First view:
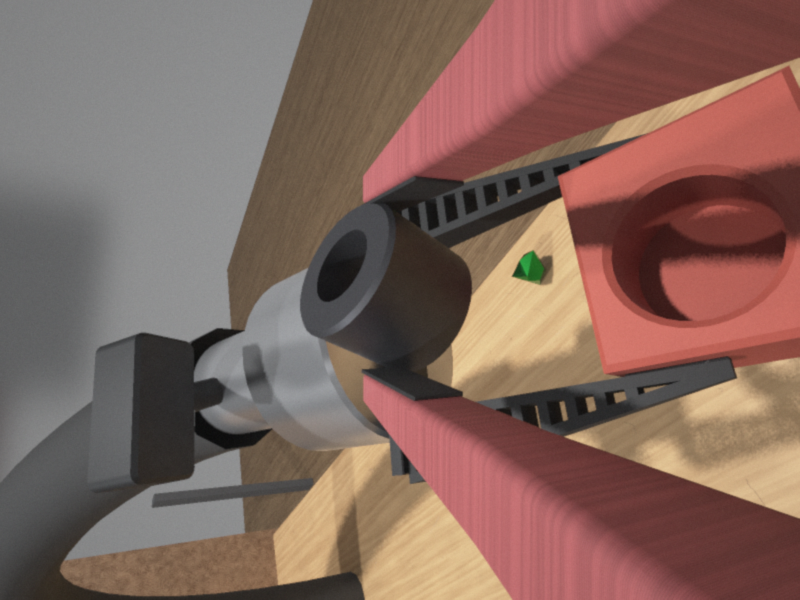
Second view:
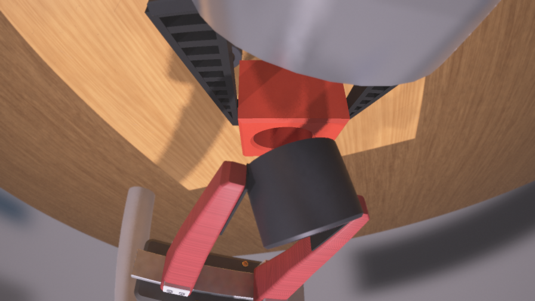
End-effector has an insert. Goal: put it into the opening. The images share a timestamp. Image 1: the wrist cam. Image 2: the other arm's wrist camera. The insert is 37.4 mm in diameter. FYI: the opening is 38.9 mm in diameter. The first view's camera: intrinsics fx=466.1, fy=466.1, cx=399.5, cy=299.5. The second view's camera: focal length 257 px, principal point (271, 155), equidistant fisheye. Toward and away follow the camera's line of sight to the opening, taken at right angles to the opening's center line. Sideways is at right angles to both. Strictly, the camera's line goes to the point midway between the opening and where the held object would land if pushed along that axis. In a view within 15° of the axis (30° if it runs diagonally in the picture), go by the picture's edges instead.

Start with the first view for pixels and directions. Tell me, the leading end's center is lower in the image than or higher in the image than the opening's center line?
lower

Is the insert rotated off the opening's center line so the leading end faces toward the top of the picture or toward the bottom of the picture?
down

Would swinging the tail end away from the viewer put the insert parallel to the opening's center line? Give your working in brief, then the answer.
Leading end at (420, 309)
20 mm back along its center line: (366, 279)
If it were straight, that would be at (368, 296)
The difference has a component of 10.9 px away from the viewer
At about 2.65 px/mm, that's 10.9 / 2.65 = 4.1 mm
Its tail end leans asin(4.1 / 20) = 12° that way, so its leading end points toward the viewer
Answer: no

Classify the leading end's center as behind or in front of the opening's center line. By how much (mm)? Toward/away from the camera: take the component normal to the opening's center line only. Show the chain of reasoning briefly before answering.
The first view: leading end at (420, 309), opening at (687, 245)
The second view: leading end at (290, 161), opening at (283, 141)
Let g be the gap along the axis, d the offset away from the first view's camera, and s the offset downward in the first view
s ≈ 45.2 mm
In the first view it looks 27.8 mm out along the axis: 0.35 g + 0.83 d - 0.44 s = 27.8
In the second view it looks 8.0 mm out along the axis: 0.93 g - 0.25 d - 0.28 s = 8.0
Solving: g = 33.8 mm, d = 43.2 mm
Answer: behind, 43.2 mm
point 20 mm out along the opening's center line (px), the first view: (665, 221)
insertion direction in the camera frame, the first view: [0.68, 0.18, 0.71]
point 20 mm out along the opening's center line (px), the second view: (284, 170)
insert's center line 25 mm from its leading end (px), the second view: (312, 225)
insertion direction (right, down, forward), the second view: [-0.04, -0.94, 0.33]
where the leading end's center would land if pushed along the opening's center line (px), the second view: (284, 86)
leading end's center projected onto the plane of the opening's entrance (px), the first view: (486, 326)
